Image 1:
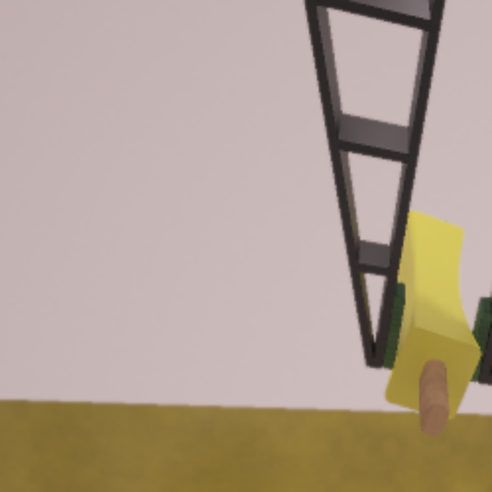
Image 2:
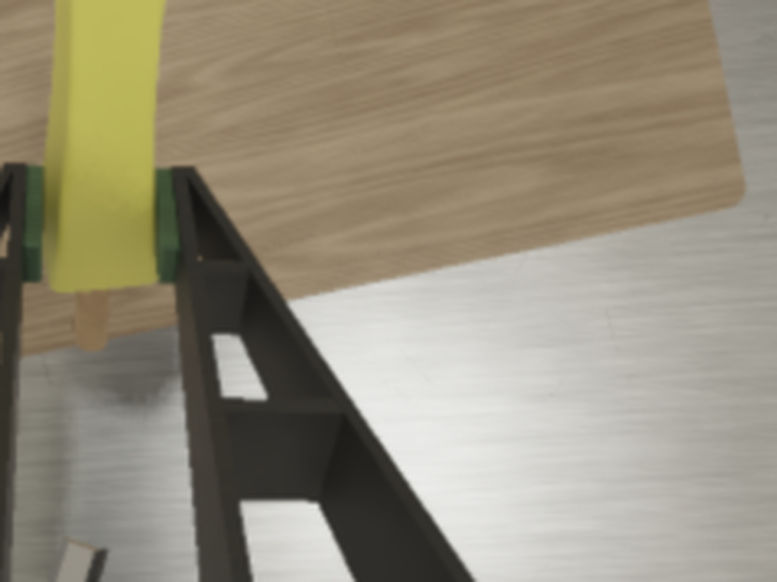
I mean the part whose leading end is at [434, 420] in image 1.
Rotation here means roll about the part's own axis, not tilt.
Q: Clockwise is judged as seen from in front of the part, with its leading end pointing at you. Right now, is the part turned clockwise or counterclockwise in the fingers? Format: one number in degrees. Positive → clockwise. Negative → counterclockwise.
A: 10

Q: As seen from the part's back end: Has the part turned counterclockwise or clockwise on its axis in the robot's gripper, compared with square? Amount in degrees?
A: Counterclockwise, 10°

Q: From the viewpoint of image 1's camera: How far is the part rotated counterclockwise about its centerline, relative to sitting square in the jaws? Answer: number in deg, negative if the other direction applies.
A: -10

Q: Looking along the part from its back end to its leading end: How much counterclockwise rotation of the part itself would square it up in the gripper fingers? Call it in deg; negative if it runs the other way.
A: -10
